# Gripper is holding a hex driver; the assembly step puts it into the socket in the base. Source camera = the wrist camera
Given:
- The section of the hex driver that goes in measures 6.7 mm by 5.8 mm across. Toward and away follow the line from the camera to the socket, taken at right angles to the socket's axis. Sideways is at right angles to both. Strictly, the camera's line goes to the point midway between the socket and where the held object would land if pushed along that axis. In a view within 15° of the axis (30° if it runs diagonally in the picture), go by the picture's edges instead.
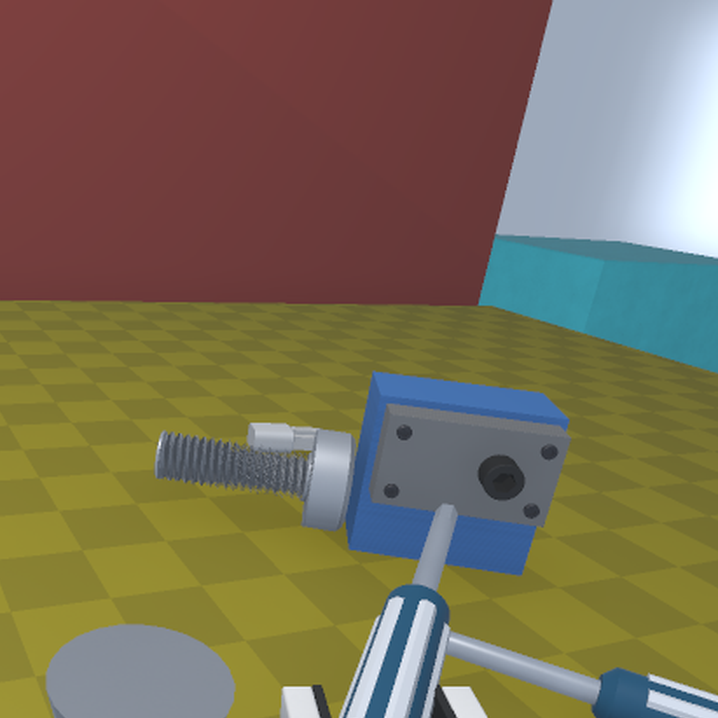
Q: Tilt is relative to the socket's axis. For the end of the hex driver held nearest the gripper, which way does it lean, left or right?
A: left
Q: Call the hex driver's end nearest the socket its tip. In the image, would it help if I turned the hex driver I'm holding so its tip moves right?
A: No
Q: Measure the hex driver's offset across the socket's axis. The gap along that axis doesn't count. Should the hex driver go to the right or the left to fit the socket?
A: It should go to the right.
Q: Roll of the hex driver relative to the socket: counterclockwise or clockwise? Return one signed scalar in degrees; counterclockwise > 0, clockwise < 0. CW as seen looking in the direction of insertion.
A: 5.2
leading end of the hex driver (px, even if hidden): [447, 511]
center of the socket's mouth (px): [504, 483]
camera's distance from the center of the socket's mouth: 27.3 cm
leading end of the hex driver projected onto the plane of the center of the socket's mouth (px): [444, 505]
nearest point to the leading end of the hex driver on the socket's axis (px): [508, 489]
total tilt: 16.7 deg
